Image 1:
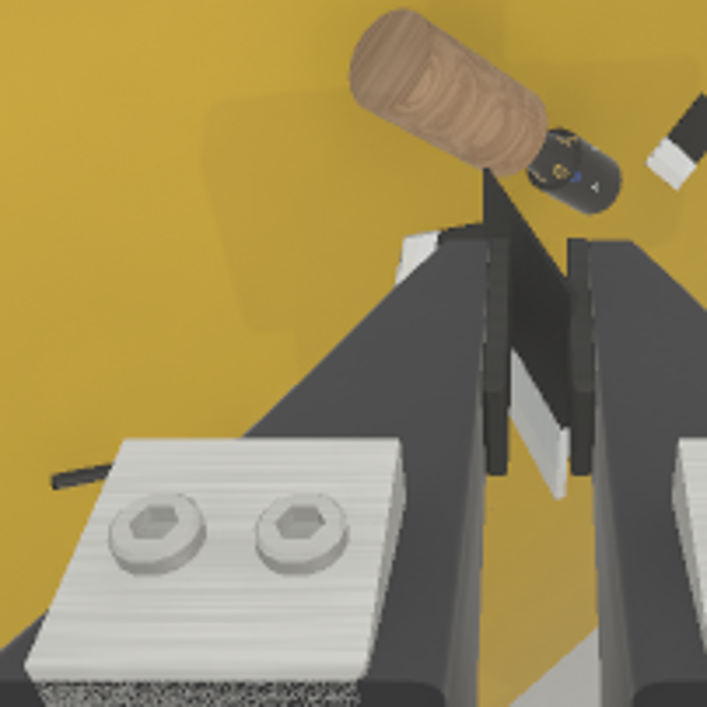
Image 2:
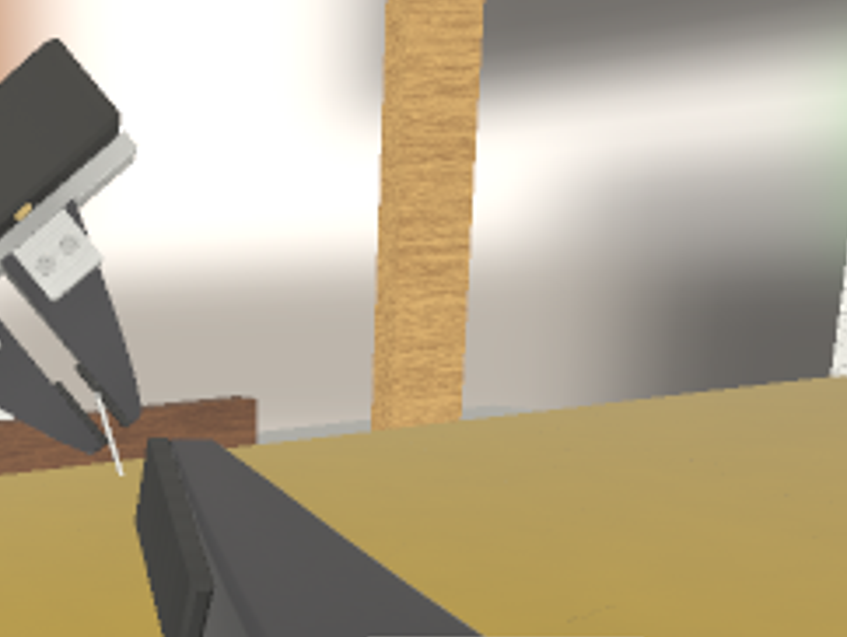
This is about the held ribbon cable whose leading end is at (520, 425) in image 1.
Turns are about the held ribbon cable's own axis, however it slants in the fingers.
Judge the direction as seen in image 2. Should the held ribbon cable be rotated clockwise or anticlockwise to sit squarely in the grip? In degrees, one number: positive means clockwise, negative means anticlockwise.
-22.2
